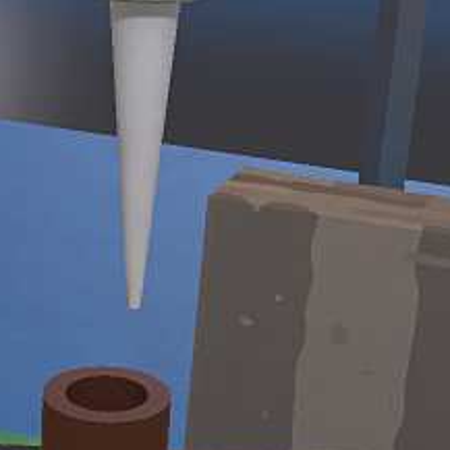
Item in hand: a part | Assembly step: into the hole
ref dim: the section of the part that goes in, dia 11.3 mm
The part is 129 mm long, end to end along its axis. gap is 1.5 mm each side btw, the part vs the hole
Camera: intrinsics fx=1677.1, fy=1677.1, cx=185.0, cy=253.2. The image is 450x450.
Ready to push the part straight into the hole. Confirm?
No. Shift the part 4 mm left. Then guide it straight in.

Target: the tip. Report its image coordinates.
(133, 305)

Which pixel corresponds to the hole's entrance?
(107, 393)

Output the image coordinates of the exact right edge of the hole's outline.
(148, 395)

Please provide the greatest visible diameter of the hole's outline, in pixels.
83

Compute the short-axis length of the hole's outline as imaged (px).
36

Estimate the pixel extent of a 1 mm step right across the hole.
5.8

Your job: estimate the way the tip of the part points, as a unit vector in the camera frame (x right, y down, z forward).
[-0.04, 0.93, 0.36]

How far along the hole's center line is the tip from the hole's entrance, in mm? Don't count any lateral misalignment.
17 mm

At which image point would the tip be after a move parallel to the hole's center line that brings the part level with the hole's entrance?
(129, 396)

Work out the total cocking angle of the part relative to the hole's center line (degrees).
1
